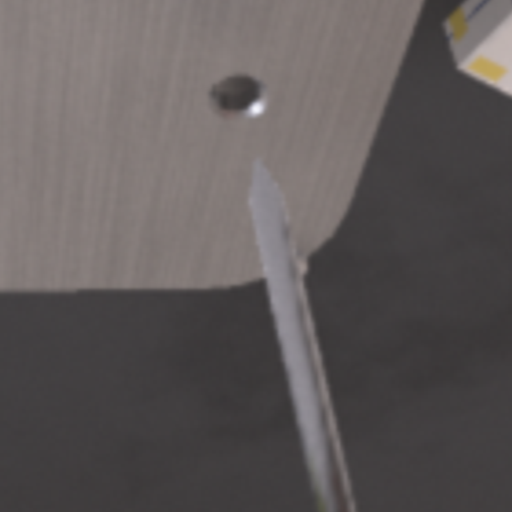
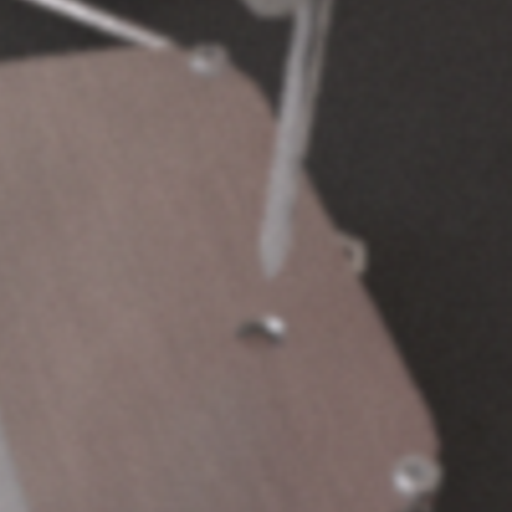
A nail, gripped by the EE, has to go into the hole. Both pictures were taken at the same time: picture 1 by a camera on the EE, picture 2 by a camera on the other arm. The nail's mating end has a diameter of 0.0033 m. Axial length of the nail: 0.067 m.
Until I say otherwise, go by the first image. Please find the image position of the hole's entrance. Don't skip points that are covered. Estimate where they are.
(238, 97)

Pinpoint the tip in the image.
(257, 159)

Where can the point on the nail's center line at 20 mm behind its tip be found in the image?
(295, 328)

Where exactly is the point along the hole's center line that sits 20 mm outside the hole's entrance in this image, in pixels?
(275, 258)

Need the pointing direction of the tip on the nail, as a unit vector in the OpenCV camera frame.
[-0.24, -0.88, 0.40]

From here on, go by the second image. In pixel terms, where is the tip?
(269, 279)

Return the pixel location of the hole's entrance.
(260, 334)

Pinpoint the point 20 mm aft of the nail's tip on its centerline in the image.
(289, 156)

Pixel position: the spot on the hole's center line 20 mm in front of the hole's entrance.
(281, 216)

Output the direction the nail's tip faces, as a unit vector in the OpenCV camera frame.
[-0.04, 0.77, 0.64]

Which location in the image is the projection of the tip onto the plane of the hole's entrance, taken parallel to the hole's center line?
(260, 329)

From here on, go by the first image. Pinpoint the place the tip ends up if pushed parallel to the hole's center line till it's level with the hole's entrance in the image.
(241, 92)
